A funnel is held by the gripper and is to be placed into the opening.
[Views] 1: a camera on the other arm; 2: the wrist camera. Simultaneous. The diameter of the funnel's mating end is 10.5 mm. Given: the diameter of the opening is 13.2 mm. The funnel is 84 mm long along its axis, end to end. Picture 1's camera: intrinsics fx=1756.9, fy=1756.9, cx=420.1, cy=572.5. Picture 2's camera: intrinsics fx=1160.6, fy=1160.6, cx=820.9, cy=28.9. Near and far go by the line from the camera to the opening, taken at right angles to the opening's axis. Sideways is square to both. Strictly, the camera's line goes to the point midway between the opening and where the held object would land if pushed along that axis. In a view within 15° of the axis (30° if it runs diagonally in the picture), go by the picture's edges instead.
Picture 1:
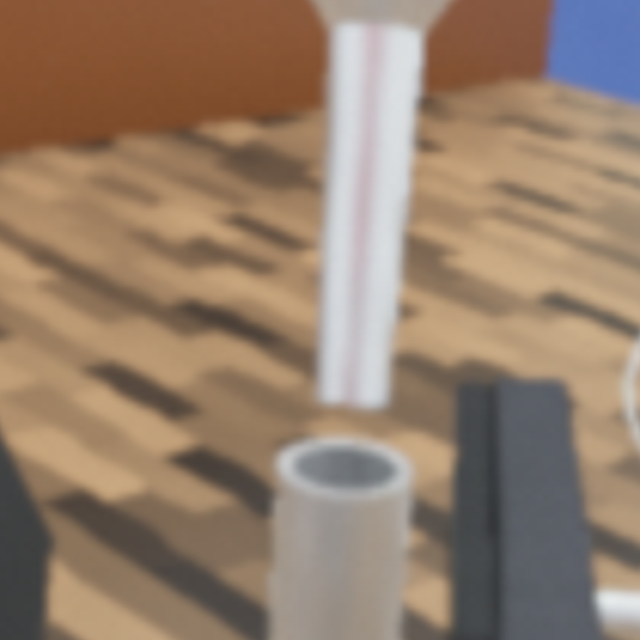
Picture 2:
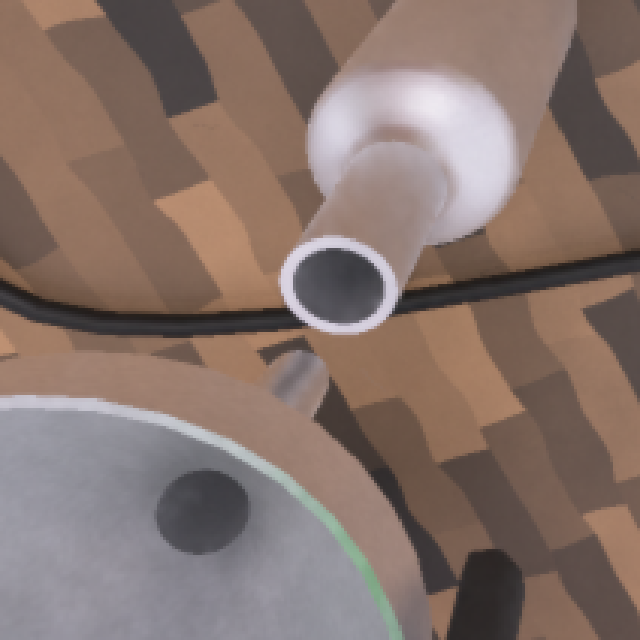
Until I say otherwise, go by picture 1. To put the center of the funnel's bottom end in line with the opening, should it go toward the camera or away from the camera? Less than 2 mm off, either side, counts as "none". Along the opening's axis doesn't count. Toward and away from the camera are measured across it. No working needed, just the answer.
Away
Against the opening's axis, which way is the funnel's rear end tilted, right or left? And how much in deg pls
0°
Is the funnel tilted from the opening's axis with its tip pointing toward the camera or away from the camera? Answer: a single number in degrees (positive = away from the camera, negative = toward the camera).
-21
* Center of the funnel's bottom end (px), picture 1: (350, 402)
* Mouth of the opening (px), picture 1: (345, 467)
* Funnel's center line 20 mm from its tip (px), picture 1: (362, 228)
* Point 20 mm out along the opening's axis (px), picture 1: (354, 313)
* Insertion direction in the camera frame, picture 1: [-0.08, 0.88, 0.47]
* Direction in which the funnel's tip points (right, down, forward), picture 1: [-0.07, 0.99, 0.12]
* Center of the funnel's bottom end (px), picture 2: (297, 380)
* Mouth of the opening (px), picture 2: (339, 286)
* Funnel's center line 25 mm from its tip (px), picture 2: (247, 449)
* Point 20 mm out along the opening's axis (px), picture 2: (289, 374)
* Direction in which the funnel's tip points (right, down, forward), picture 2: [-0.21, -0.03, 0.98]
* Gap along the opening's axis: 11.9 mm
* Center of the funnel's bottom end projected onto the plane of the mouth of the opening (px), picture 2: (326, 328)
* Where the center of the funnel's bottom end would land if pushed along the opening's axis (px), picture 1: (345, 495)
